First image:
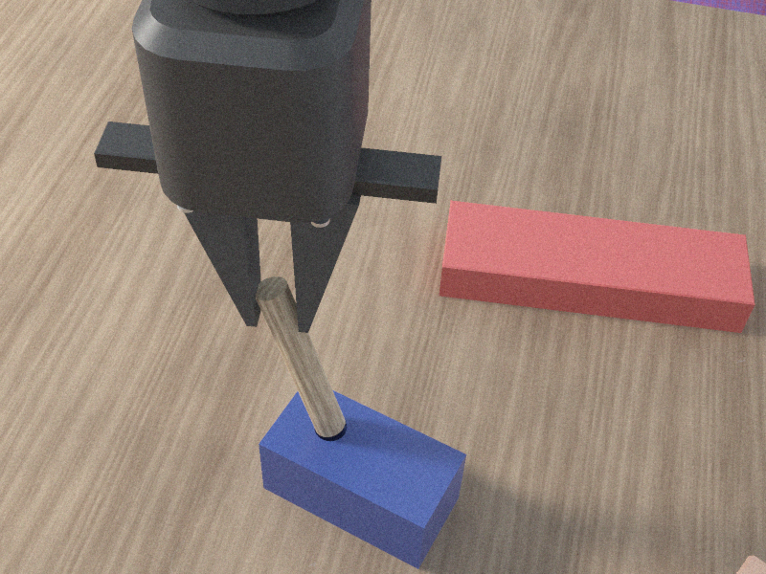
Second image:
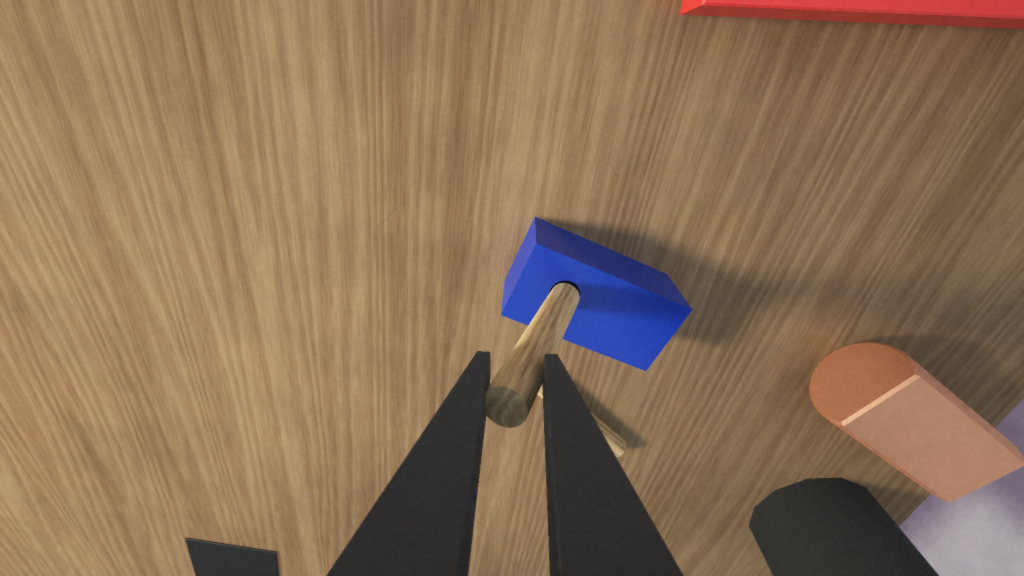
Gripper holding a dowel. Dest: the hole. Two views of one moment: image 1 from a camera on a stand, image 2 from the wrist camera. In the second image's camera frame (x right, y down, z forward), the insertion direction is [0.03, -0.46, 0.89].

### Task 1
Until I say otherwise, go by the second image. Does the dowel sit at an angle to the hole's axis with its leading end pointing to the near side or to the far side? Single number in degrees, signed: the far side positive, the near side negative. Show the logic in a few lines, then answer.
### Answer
Leading end at (564, 296)
50 mm back along its center line: (525, 367)
If it were straight, that would be at (580, 390)
The difference has a component of 24.2 px to the near side
At about 3.07 px/mm, that's 24.2 / 3.07 = 7.9 mm
Its rear end leans asin(7.9 / 50) = 9° that way, so its leading end points to the far side
Final answer: 9
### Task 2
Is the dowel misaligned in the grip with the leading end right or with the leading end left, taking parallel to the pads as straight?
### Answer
Right
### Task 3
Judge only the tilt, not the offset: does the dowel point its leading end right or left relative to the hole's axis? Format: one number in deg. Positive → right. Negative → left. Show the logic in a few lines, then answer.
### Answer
Leading end at (564, 296)
50 mm back along its center line: (525, 367)
If it were straight, that would be at (580, 390)
The difference has a component of 50.0 px left
At about 3.9 px/mm, that's 50.0 / 3.9 = 12.8 mm
Its rear end leans asin(12.8 / 50) = 15° that way, so its leading end points right
Final answer: 15
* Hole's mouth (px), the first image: (330, 427)
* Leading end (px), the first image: (330, 424)
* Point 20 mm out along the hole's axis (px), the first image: (330, 395)
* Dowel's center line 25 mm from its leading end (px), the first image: (309, 377)
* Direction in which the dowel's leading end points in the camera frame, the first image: [0.24, 0.72, 0.65]
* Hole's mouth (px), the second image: (564, 294)
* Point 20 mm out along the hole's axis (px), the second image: (569, 323)
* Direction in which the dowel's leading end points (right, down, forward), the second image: [0.32, -0.35, 0.88]
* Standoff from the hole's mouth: 1.8 mm
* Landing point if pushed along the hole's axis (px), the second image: (564, 294)
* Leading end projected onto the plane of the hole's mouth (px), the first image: (330, 427)
